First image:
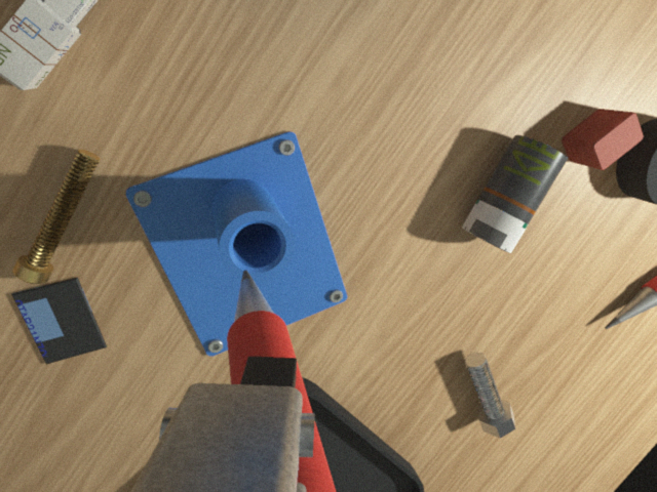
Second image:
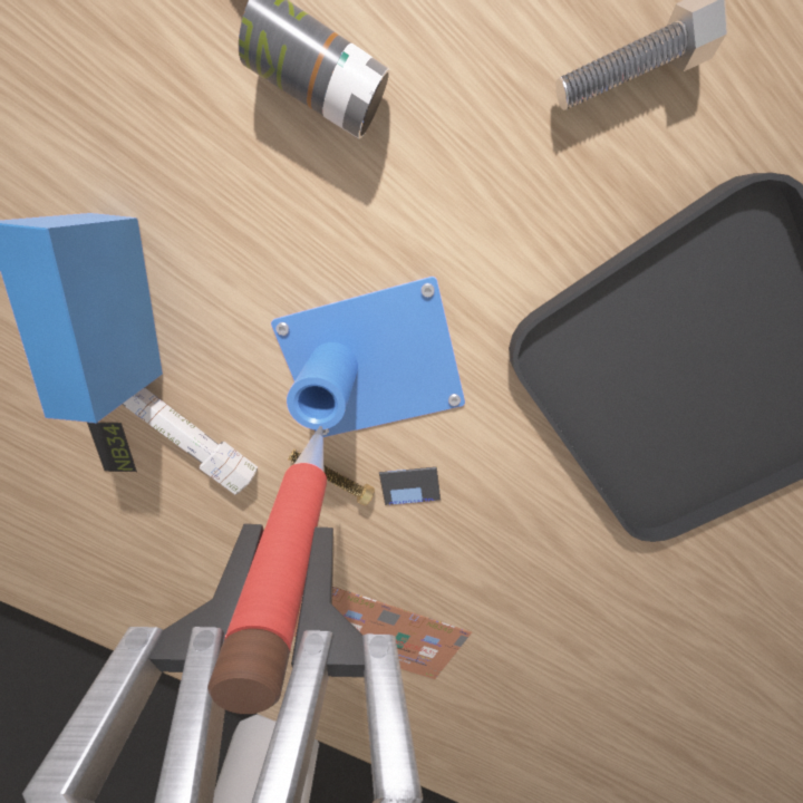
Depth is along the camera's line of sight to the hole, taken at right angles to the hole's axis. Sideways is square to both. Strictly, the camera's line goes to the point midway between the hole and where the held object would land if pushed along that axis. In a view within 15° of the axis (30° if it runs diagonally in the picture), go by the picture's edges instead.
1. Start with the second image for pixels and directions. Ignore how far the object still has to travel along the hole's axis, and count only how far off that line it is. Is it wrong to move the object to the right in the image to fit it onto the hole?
Yes

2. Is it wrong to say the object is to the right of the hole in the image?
No

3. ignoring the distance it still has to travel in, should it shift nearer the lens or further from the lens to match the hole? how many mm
nearer the lens, 3.6 mm

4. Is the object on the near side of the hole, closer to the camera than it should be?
No

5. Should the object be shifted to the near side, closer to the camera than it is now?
Yes

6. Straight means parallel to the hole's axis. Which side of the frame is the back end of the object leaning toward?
Right
